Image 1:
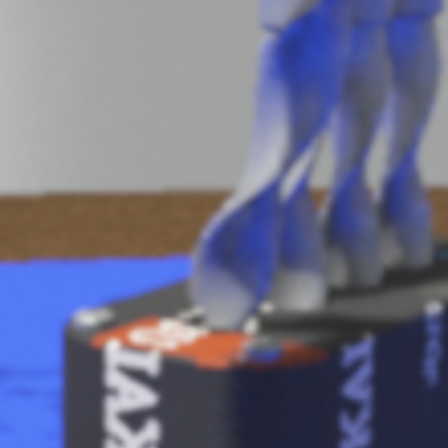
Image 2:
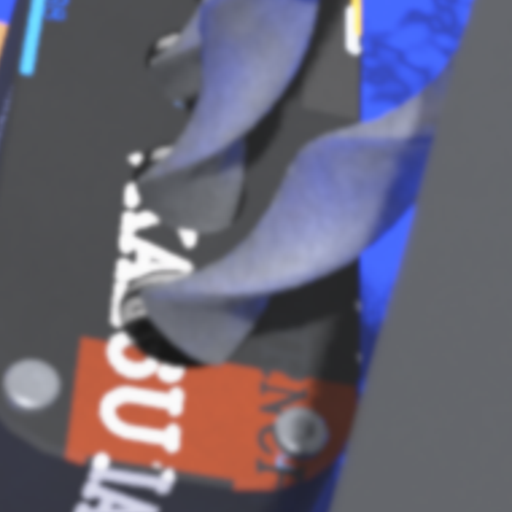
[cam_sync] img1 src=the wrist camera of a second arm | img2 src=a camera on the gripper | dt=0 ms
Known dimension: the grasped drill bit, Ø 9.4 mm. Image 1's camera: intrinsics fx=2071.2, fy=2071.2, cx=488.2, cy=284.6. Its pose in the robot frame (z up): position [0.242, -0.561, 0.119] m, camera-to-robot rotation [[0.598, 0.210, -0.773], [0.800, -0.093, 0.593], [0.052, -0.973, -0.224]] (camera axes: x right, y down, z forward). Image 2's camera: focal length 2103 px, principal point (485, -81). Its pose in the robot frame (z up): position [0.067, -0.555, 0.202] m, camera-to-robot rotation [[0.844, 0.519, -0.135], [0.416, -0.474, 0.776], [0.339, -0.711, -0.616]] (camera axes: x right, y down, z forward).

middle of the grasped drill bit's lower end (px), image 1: (216, 312)
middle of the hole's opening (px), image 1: (225, 322)
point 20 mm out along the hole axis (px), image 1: (229, 151)
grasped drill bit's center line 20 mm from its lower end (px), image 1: (272, 157)
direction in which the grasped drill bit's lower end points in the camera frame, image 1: [-0.36, 0.86, 0.36]
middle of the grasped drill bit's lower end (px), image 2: (183, 326)
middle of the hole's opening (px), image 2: (178, 317)
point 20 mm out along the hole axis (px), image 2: (242, 166)
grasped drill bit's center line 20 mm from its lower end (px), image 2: (329, 204)
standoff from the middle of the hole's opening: 1.7 mm
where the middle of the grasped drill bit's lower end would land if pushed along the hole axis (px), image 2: (178, 338)
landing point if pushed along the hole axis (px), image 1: (216, 326)
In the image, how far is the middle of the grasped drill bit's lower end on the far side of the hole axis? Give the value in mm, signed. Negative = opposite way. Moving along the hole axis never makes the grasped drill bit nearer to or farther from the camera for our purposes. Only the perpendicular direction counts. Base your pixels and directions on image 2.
-2.0
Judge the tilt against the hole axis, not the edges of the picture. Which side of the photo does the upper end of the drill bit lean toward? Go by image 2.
The right.
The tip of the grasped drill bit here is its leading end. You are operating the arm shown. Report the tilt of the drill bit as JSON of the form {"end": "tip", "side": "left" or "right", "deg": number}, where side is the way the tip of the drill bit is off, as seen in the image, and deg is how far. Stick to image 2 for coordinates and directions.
{"end": "tip", "side": "left", "deg": 19.8}
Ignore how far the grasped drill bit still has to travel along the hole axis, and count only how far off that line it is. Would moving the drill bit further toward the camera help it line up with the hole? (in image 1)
No
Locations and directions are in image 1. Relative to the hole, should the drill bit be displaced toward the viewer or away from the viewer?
Away from the viewer
